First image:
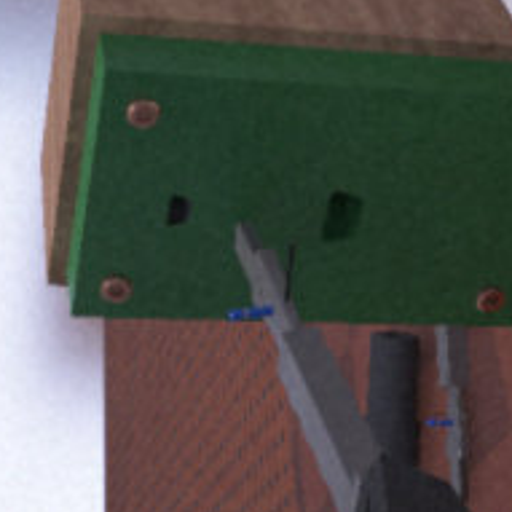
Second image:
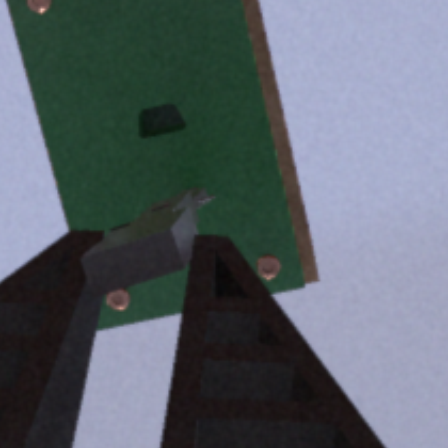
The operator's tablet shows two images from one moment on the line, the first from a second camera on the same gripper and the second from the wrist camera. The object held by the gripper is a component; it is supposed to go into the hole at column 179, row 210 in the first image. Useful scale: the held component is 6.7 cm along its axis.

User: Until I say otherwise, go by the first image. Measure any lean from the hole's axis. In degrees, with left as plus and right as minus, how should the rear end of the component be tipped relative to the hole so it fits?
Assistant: +6°

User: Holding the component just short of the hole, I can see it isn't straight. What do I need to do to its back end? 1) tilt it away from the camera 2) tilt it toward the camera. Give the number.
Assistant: 2

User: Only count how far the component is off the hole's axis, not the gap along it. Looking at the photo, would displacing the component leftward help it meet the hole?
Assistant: Yes

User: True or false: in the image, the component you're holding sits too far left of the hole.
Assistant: False

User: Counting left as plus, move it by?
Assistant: 7.6 mm

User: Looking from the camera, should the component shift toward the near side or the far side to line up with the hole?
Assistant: Near side

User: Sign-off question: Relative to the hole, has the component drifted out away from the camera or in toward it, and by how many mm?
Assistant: Out away from the camera, 5.0 mm

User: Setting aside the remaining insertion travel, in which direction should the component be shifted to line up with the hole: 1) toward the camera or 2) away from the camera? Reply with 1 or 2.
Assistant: 1
